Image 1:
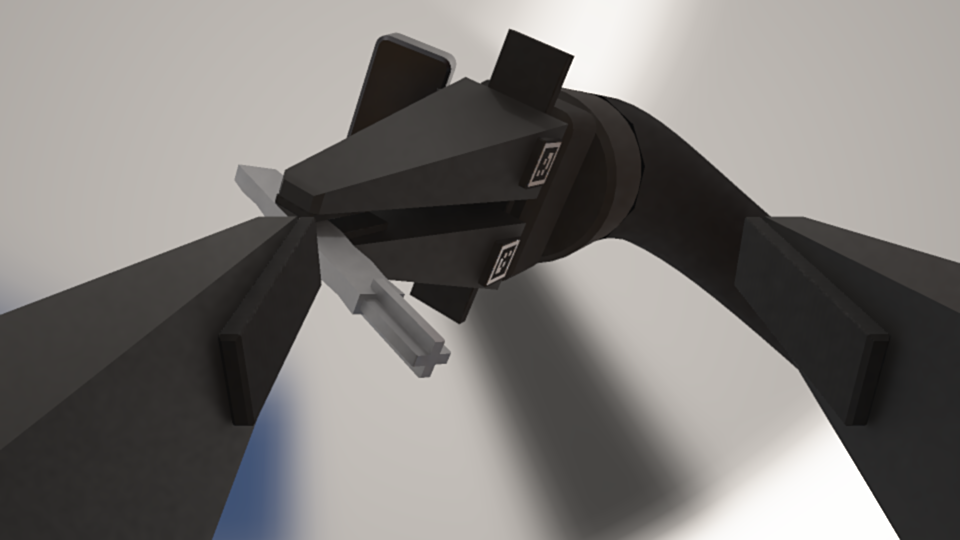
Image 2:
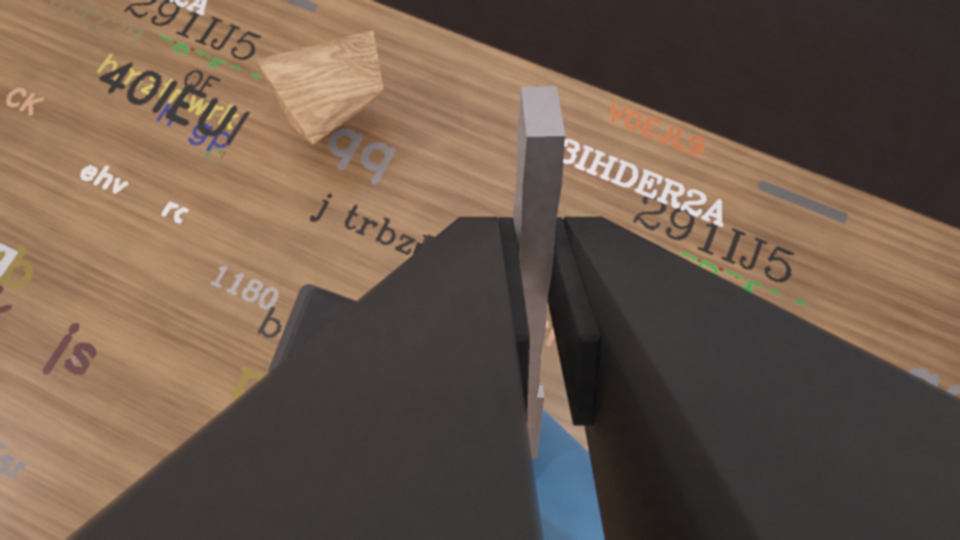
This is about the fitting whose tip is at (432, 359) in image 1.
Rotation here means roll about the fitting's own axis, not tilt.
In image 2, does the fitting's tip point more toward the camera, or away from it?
away

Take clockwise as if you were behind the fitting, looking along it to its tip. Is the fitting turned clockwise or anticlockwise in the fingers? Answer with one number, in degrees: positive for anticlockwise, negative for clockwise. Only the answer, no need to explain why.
1
